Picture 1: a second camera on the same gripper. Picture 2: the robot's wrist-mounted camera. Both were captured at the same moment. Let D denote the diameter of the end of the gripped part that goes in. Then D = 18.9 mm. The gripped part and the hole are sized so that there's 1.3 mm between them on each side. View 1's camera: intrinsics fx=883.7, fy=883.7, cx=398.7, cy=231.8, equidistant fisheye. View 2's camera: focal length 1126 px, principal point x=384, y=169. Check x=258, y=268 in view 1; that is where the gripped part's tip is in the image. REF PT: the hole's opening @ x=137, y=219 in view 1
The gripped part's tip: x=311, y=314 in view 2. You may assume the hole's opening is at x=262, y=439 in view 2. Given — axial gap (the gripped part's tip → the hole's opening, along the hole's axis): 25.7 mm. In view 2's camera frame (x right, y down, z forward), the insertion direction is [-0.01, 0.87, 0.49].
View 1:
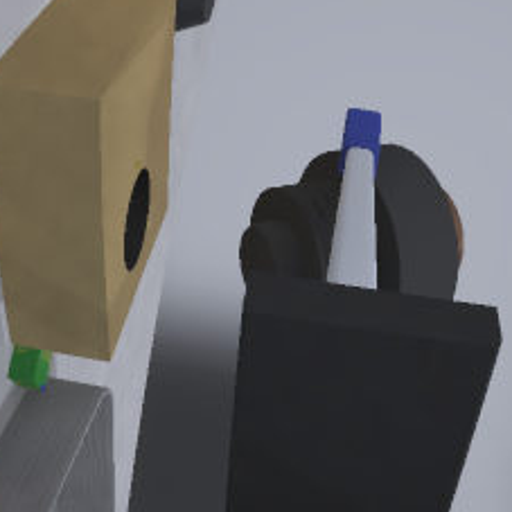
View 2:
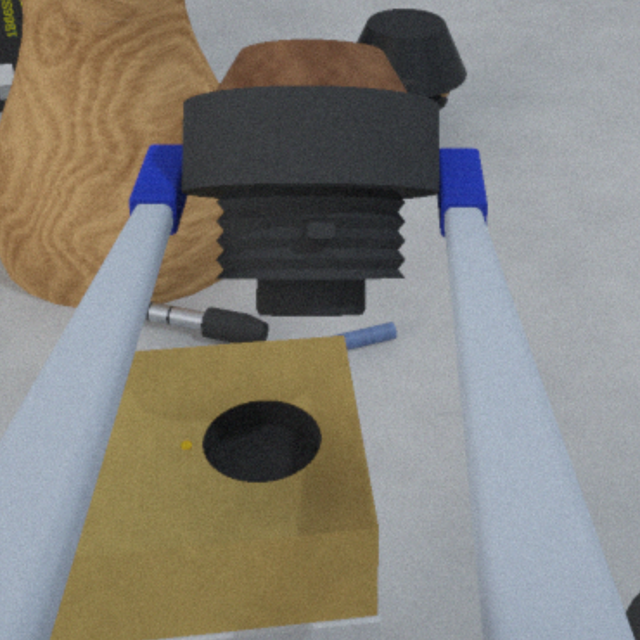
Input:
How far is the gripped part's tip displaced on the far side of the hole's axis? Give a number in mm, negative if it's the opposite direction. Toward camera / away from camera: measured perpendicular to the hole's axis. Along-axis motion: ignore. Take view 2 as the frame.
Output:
2.3
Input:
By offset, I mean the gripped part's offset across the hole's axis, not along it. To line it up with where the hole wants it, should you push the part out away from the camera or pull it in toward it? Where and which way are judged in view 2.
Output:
Pull in
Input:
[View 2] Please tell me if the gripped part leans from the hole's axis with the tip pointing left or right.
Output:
left
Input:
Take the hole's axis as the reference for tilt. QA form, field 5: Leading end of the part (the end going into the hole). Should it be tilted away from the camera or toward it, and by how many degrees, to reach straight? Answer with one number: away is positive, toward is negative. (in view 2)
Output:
35°
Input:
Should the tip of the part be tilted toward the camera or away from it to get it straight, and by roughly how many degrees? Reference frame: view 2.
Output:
Away from the camera, 35°
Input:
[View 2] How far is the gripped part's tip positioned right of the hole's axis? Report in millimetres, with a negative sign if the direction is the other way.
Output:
9.4
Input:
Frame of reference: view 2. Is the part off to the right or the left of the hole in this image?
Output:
The right
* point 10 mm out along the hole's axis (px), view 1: x=184, y=226
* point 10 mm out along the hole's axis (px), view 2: x=260, y=396
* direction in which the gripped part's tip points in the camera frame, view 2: [0.00, 1.00, -0.09]
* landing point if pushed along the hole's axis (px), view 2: x=313, y=427
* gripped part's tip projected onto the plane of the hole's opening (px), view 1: x=140, y=249
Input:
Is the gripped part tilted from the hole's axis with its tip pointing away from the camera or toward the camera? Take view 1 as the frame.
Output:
toward
